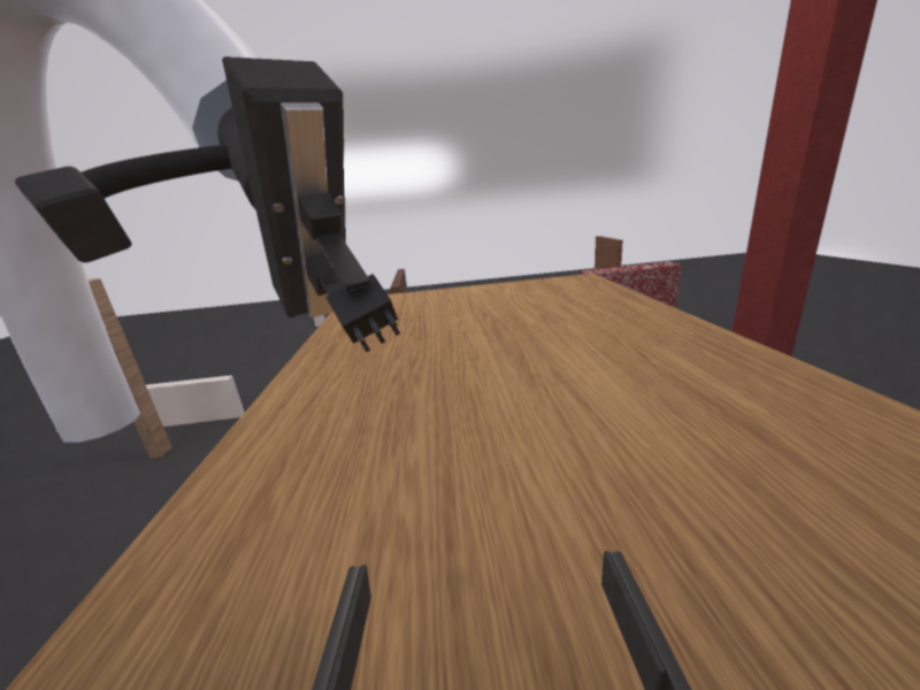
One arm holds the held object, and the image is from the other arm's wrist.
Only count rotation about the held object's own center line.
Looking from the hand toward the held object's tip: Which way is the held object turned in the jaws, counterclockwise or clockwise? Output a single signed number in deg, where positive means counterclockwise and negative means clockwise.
-19
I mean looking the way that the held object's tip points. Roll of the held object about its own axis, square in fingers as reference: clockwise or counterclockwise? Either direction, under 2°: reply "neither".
clockwise
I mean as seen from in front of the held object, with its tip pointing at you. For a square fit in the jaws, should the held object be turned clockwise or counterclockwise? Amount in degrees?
clockwise, 19°
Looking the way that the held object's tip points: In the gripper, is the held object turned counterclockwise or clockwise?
clockwise
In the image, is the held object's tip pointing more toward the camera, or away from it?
toward
